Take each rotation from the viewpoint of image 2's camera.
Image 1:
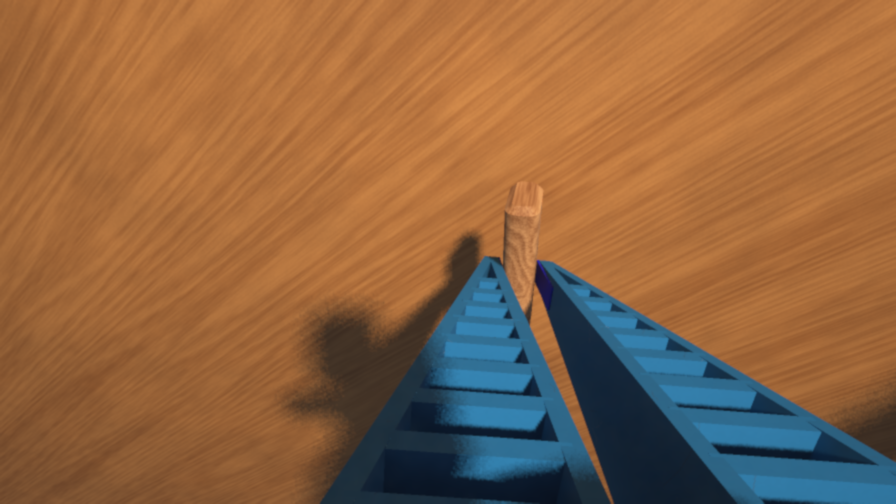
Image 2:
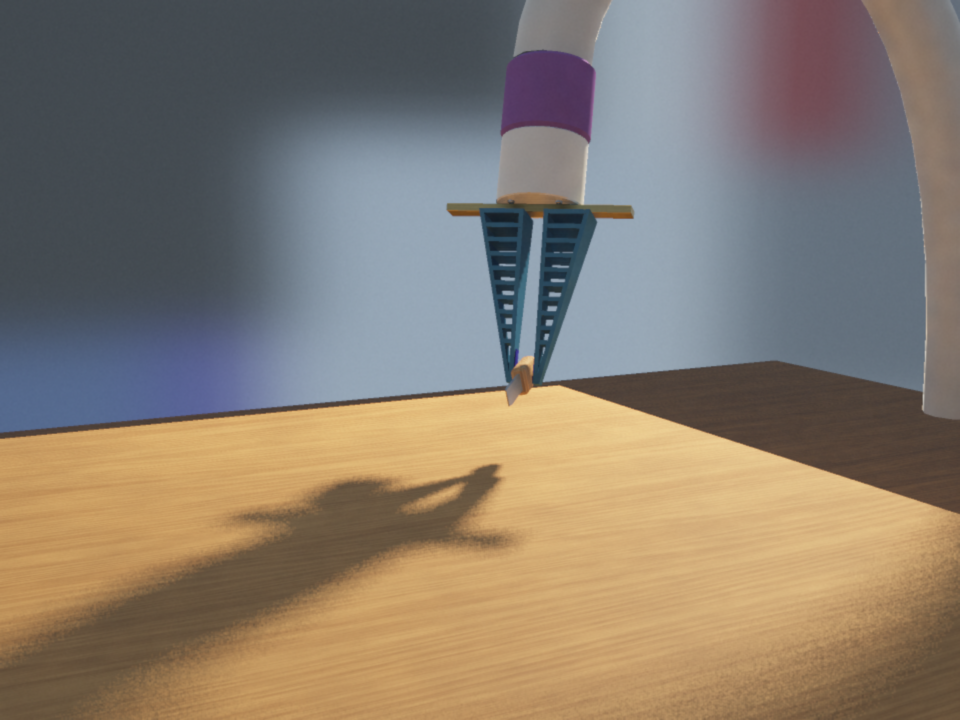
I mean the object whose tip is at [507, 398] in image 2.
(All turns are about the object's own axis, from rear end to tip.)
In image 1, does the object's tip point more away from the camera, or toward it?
away
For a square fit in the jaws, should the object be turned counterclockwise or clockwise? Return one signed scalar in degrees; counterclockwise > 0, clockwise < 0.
-12
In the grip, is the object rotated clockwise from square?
no
